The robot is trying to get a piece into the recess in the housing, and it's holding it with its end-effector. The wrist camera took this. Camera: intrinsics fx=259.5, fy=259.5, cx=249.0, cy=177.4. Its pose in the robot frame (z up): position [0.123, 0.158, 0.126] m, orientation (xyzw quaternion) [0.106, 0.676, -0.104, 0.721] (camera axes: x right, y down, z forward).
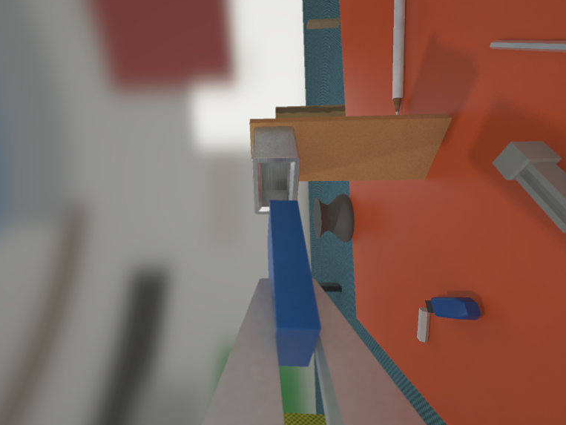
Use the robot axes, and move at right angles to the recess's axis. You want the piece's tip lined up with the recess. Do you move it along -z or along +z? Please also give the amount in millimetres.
2.5 mm +z
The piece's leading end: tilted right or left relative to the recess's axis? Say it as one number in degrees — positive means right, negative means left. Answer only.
-1
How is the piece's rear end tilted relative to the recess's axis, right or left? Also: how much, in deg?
1° right
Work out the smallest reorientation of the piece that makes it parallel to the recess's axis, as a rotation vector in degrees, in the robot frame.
[1, 1, -1]
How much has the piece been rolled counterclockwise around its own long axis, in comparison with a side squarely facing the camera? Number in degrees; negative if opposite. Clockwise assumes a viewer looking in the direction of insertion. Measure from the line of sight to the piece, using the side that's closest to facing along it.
-8
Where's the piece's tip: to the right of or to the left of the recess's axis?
Right
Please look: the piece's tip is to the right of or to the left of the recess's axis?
Right
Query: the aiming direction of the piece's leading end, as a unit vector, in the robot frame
[0.60, -0.80, 0.01]
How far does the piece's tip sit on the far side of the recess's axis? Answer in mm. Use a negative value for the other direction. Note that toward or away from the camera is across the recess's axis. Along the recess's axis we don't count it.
4.9
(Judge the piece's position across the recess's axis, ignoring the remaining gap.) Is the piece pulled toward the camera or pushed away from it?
pushed
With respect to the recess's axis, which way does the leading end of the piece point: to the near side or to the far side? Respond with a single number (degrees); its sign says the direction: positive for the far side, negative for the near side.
1
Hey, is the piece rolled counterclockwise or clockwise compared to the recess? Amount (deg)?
3° clockwise
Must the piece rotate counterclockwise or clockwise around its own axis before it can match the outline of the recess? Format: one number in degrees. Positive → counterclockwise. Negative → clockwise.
3
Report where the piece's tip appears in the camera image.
(281, 221)
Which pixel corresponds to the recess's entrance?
(275, 188)
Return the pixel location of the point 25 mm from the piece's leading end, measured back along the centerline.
(285, 258)
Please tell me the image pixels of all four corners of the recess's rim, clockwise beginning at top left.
(260, 165), (291, 164), (288, 208), (261, 209)
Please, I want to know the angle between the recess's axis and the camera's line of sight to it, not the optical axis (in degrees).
39
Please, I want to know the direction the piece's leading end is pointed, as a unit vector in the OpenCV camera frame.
[0.03, -0.59, 0.81]
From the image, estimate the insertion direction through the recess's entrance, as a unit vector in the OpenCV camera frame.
[0.04, -0.60, 0.80]
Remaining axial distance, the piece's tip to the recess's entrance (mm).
24.2 mm
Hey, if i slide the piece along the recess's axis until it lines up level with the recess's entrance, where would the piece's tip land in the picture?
(279, 194)
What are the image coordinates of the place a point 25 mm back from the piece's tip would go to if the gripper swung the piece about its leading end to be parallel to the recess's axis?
(284, 258)
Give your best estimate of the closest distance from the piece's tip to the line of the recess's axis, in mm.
5.3
